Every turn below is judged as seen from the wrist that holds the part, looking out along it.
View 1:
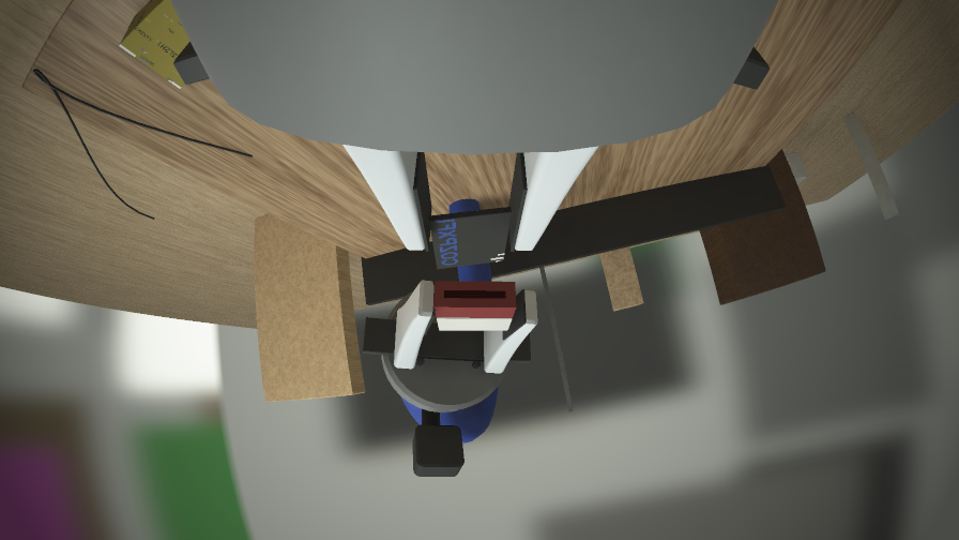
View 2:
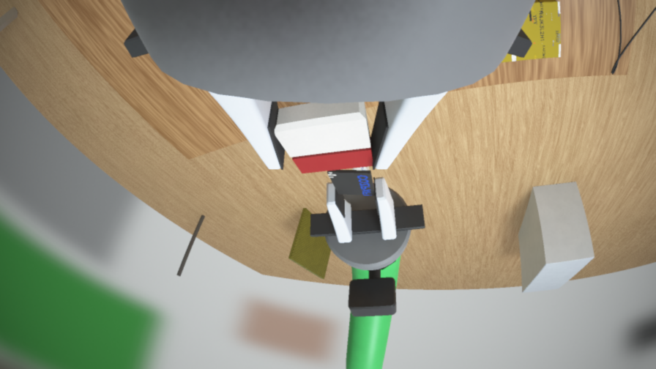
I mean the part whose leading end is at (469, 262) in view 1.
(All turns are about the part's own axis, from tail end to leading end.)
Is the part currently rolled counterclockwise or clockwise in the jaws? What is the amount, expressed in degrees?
8 degrees counterclockwise
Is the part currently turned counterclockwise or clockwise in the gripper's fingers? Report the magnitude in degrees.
8 degrees counterclockwise
